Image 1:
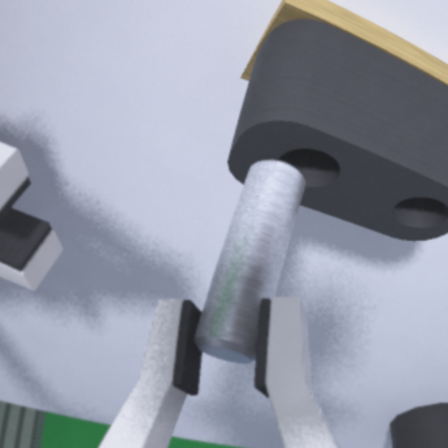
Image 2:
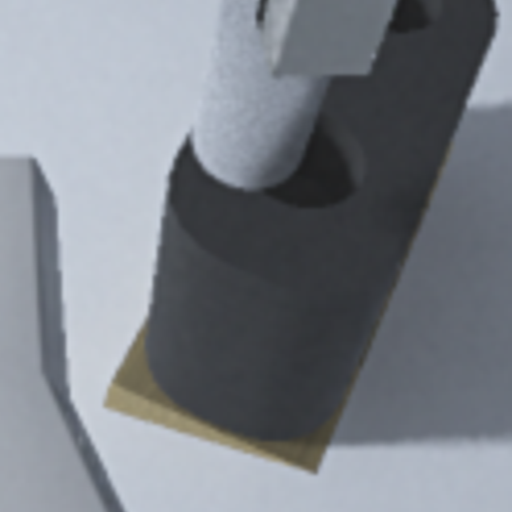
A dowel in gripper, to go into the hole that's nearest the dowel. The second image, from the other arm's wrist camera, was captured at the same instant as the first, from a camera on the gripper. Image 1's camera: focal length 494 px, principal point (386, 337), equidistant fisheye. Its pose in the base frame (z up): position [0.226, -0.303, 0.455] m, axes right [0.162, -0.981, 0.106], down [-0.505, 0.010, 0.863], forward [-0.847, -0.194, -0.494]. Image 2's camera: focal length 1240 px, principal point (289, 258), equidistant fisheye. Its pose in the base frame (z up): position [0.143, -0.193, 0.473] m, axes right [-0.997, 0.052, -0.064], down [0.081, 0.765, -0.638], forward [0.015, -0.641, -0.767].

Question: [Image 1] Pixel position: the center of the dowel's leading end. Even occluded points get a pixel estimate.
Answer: (278, 174)
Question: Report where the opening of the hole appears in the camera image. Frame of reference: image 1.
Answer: (308, 168)
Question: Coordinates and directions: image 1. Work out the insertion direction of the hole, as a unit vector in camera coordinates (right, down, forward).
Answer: [0.03, -0.95, 0.31]
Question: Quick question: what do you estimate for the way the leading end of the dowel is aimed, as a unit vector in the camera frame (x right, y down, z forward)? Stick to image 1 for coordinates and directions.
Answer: [0.16, -0.93, 0.32]
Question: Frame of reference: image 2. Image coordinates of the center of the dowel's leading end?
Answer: (246, 145)
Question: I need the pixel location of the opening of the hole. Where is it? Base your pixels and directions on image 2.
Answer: (303, 157)
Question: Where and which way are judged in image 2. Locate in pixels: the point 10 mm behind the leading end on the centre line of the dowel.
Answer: (260, 98)
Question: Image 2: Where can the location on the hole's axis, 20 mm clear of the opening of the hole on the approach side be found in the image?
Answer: (333, 52)
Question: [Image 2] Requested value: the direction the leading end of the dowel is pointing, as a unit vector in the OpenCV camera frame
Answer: [-0.18, 0.45, 0.88]
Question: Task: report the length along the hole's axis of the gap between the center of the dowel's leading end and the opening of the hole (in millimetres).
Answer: 9.2 mm
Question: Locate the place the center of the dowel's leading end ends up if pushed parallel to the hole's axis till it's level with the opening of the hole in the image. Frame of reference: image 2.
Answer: (236, 190)
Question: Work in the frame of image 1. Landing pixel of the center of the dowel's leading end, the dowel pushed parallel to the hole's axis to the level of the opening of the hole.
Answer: (284, 144)
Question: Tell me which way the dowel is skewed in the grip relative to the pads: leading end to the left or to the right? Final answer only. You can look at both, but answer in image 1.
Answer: right
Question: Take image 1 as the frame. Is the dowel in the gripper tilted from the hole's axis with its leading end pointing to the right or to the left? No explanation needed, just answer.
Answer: right
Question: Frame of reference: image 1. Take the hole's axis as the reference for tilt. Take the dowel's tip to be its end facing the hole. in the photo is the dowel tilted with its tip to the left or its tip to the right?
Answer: right
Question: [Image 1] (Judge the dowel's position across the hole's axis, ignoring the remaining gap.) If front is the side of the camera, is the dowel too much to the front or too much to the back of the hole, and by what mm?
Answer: Too much to the front, 8.5 mm.
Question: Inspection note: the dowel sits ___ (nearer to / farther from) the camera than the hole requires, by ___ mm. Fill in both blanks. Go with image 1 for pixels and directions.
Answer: Nearer to, 8.5 mm
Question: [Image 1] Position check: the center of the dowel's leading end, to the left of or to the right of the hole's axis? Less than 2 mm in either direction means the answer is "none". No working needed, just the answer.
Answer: left
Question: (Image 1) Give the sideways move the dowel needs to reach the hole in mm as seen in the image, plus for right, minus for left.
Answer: +7.0 mm
